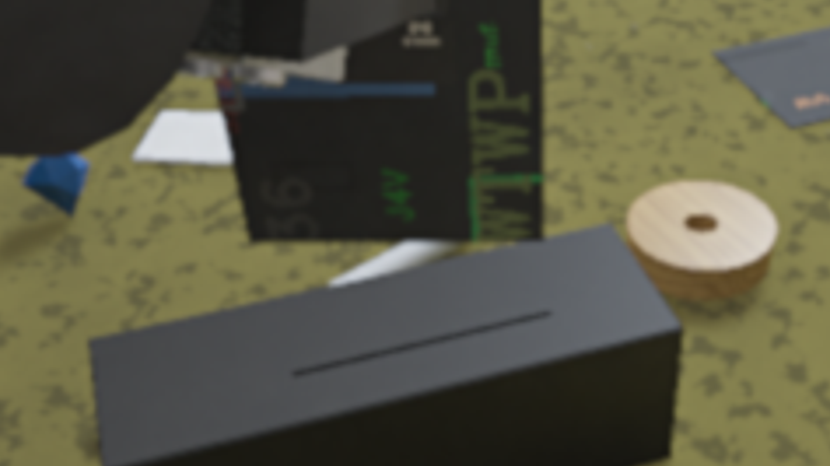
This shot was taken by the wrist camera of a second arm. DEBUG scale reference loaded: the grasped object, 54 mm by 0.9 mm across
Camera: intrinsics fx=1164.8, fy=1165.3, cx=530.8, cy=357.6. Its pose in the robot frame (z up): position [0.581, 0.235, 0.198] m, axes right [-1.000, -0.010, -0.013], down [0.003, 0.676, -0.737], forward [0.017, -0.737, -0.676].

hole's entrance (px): [425, 342]
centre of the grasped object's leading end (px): [397, 242]
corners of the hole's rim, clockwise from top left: [297, 371], [545, 311], [547, 315], [298, 375]
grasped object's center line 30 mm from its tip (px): [380, 96]
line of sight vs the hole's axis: 49 degrees
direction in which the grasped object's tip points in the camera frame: [0.01, 0.74, 0.68]
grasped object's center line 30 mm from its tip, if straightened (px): [380, 96]
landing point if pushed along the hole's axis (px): [410, 363]
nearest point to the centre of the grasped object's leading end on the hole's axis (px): [413, 222]
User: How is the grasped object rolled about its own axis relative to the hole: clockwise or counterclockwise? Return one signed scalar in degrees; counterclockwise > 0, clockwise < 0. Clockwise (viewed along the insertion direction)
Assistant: -20
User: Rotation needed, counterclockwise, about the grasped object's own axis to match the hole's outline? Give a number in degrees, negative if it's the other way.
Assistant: +20
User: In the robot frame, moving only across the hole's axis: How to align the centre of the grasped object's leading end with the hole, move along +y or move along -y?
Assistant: -y
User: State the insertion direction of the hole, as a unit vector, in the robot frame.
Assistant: [0.00, 0.00, -1.00]
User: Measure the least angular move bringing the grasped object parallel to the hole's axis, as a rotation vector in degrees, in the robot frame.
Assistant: [0, 0, 0]
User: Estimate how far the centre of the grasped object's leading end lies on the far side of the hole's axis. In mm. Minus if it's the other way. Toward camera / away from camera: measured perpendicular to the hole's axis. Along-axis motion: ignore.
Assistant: -5.7
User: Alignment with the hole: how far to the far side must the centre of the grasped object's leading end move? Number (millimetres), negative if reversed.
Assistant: +5.7
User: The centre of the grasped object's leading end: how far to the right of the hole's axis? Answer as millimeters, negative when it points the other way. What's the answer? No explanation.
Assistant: -3.4
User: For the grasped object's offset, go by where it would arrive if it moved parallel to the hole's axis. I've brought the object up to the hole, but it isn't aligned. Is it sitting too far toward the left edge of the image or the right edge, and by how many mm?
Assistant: The left edge, 3.4 mm
